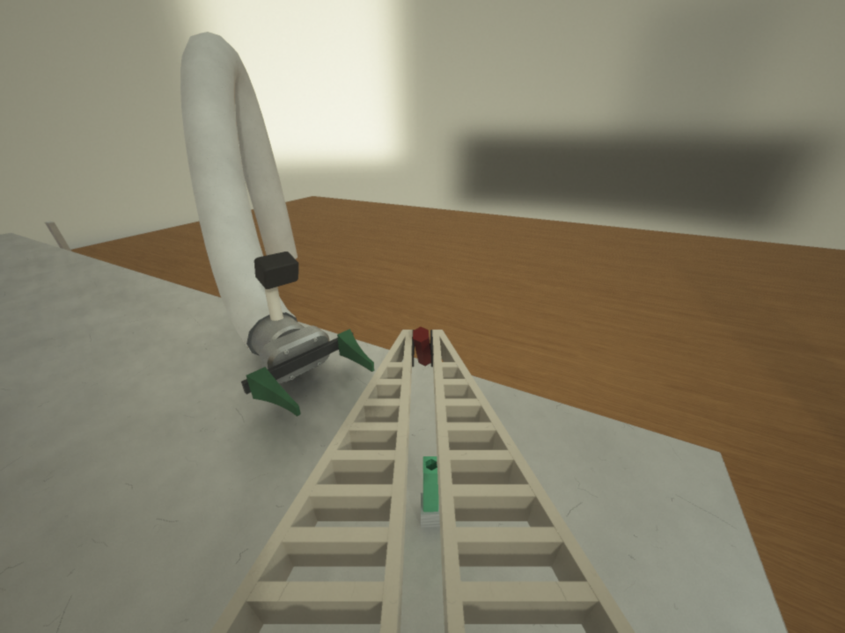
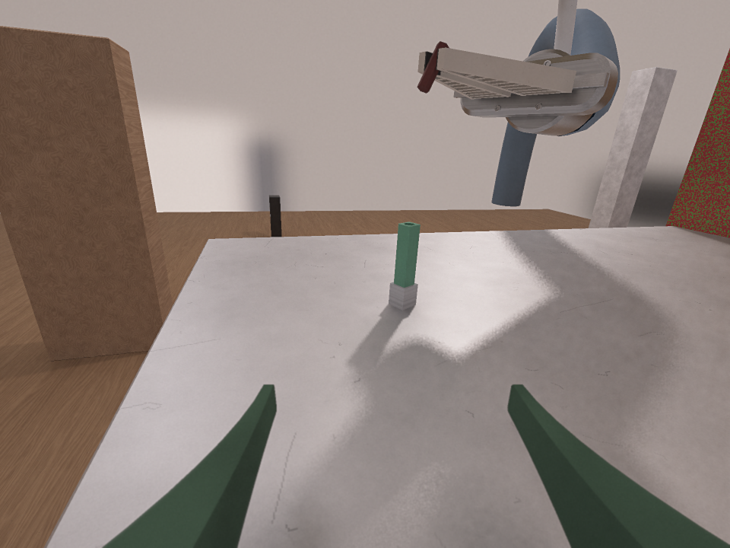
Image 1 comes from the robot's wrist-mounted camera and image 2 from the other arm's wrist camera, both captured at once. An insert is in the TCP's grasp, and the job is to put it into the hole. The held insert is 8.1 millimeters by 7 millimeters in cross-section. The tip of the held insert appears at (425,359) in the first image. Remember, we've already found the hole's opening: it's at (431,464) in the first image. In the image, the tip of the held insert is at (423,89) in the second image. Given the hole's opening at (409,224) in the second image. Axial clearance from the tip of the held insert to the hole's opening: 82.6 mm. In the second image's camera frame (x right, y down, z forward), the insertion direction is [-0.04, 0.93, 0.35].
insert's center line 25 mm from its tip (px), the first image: (421,336)
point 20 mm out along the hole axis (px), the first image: (431,444)
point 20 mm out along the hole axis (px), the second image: (412,194)
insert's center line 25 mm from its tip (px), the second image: (441,49)
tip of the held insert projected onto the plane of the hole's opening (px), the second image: (410,226)
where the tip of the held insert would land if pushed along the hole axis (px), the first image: (424,459)
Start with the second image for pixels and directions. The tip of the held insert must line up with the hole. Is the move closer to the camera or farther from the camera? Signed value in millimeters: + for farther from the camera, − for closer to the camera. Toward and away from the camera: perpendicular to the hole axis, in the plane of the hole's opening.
6
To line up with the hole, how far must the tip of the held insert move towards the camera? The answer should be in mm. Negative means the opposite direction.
-6
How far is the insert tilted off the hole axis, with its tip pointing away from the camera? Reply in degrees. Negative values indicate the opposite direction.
-19
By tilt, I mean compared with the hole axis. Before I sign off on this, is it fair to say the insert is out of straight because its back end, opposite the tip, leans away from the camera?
Yes
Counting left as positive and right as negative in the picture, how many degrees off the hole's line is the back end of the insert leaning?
-21°
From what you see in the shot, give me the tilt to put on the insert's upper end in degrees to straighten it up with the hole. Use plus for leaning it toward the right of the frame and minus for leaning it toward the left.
-21°
